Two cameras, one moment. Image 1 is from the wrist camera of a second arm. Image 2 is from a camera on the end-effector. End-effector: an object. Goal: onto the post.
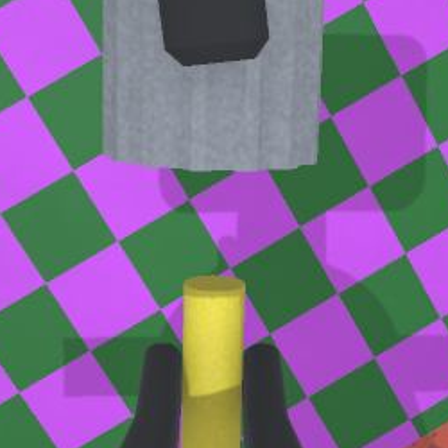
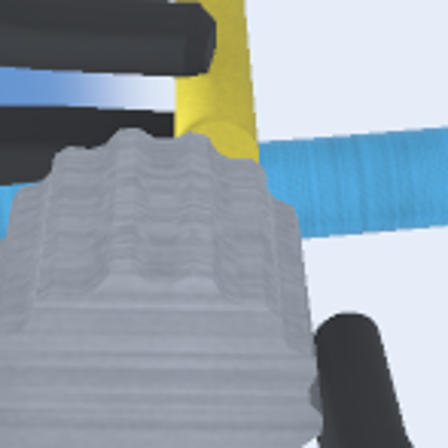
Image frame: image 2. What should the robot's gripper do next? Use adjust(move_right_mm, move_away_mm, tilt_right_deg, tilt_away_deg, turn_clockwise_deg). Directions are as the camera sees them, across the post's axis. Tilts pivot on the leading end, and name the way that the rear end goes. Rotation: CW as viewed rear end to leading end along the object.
adjust(6.4, 0.7, 0, 0, 0)
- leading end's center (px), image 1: (211, 156)
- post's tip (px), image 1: (214, 283)
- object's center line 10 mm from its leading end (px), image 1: (213, 78)
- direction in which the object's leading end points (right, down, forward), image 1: [-0.03, 0.98, 0.19]
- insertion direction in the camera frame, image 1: [-0.03, 0.98, 0.19]
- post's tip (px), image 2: (217, 158)
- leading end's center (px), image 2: (151, 259)
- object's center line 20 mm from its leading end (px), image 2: (148, 403)
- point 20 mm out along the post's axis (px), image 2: (222, 272)
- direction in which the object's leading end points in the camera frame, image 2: [-0.03, -0.49, 0.87]
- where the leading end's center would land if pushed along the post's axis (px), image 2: (154, 153)
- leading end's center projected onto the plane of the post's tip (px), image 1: (208, 295)
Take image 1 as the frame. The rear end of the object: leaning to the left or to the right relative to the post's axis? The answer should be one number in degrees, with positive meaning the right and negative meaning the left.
0
